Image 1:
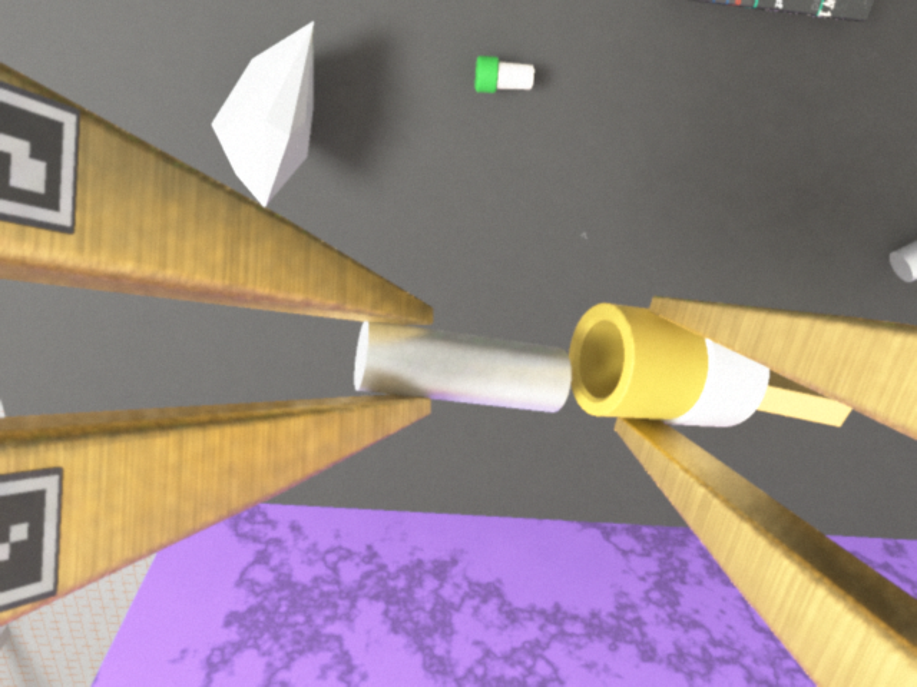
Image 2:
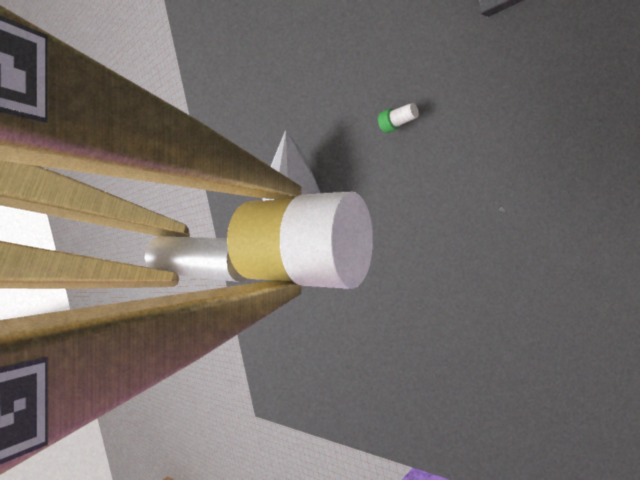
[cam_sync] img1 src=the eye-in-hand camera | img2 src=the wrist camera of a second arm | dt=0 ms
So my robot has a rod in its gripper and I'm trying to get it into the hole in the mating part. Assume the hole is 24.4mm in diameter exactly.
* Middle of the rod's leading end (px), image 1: (555, 379)
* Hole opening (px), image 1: (597, 359)
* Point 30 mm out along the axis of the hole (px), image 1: (509, 351)
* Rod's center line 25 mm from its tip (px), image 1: (480, 370)
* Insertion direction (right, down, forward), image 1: [0.93, 0.08, 0.36]
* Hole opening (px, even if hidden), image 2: (252, 239)
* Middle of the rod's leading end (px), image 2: (242, 260)
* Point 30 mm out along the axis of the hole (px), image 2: (203, 239)
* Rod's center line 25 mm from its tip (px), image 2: (206, 257)
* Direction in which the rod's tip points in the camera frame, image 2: [0.83, 0.02, -0.56]
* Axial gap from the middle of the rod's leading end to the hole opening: 9.8 mm
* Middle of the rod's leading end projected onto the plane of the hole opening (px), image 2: (259, 260)
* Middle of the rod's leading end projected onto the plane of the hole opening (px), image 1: (582, 381)

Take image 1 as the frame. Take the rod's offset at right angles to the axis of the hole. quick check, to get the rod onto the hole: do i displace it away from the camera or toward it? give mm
toward the camera, 7.4 mm

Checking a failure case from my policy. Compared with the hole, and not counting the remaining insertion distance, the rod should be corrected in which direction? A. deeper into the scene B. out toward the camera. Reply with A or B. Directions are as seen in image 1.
B

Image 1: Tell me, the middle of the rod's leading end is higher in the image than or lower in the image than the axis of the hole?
Lower

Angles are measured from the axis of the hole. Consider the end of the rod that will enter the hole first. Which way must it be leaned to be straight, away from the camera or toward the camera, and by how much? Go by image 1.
Away from the camera, 4°

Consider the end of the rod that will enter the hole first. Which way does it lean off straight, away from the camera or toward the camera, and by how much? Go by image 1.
Toward the camera, 4°

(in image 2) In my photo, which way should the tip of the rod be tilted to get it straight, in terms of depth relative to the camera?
Away from the camera

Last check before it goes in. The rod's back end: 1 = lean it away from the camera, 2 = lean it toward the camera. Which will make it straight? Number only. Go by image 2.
2

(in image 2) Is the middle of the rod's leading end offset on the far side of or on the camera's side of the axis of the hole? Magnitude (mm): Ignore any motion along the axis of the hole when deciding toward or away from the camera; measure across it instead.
4.8 mm to the far side

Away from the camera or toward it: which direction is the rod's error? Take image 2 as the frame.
Away from the camera.
